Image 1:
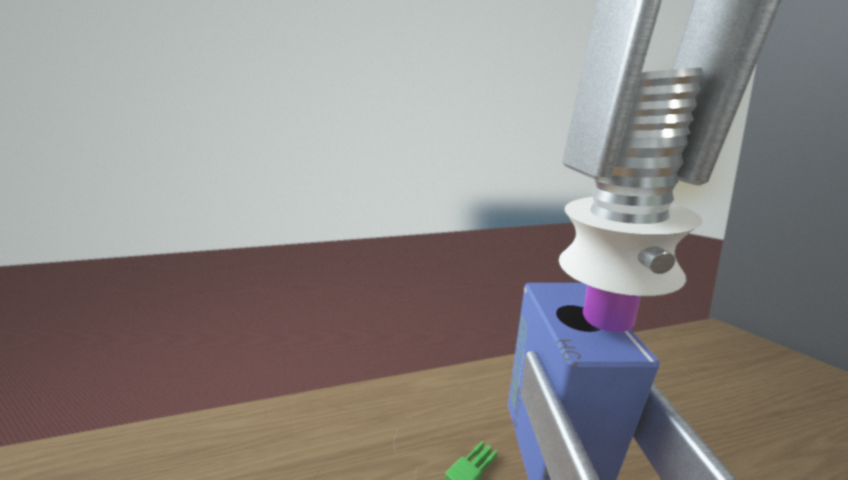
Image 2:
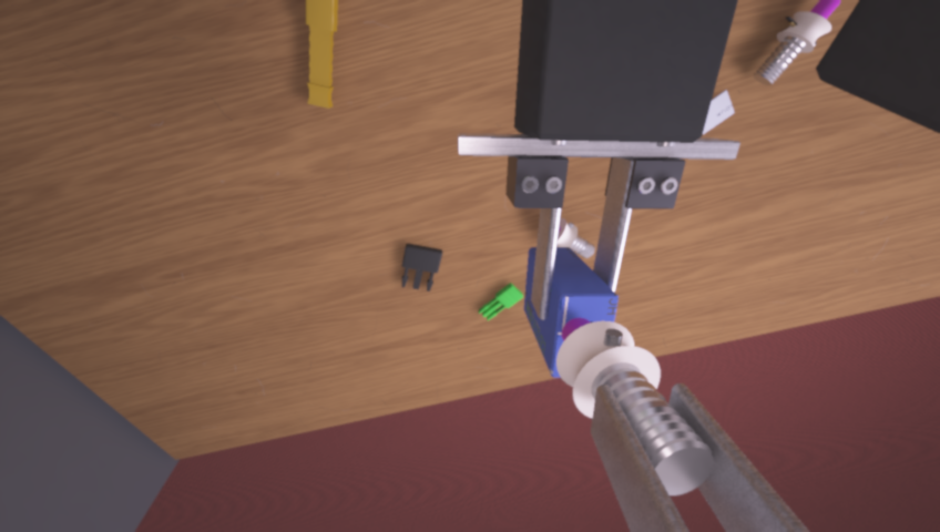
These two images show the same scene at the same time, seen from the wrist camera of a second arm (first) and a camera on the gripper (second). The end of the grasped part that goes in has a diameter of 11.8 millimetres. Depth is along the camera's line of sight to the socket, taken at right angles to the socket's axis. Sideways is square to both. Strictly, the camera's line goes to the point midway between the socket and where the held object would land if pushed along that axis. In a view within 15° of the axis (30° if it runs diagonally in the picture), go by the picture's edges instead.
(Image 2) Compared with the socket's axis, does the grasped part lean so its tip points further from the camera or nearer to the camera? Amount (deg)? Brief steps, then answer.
Tip at (576, 331)
50 mm back along its center line: (660, 442)
If it were straight, that would be at (646, 443)
The difference has a component of 6.2 px further from the camera
At about 3.02 px/mm, that's 6.2 / 3.02 = 2.1 mm
Its tail end leans asin(2.1 / 50) = 2° that way, so its tip points nearer to the camera
So: nearer, 2 degrees
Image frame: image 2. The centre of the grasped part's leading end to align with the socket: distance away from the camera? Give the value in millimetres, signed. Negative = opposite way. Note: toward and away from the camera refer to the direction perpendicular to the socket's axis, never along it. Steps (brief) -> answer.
Image 2: tip at (576, 331), socket at (587, 335)
Image 1: tip at (607, 318), socket at (579, 317)
Let g be the gap along the axis, d the offset away from image 2's camera, and s the offset to the right in image 2
s ≈ -2.4 mm
In image 2 it looks -3.3 mm out along the axis: 0.62 g + 0.79 d + 0.01 s = -3.3
In image 1 it looks 6.5 mm across the axis (right is positive): -0.91 d - 0.42 s = 6.5
Solving: g = 2.4 mm, d = -6.0 mm
So: 6.0
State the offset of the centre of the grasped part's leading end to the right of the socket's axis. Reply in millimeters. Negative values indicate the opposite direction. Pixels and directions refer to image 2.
-2.4
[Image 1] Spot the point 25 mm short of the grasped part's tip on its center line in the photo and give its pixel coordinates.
(624, 230)
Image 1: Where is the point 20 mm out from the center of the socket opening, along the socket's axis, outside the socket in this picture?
(594, 252)
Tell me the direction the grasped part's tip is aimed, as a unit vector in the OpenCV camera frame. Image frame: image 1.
[0.07, 0.92, 0.39]
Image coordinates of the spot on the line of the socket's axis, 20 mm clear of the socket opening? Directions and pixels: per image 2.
(609, 369)
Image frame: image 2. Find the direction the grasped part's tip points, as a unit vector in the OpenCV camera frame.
[-0.12, -0.36, 0.92]
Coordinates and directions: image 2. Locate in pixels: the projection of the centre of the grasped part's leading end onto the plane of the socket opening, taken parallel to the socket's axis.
(574, 327)
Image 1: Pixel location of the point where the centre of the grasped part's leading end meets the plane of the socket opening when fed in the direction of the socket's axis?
(605, 326)
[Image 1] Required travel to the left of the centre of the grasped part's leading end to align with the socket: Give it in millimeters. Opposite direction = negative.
6.5
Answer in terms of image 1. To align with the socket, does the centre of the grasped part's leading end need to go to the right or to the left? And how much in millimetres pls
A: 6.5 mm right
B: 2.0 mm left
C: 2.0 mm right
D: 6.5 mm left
D
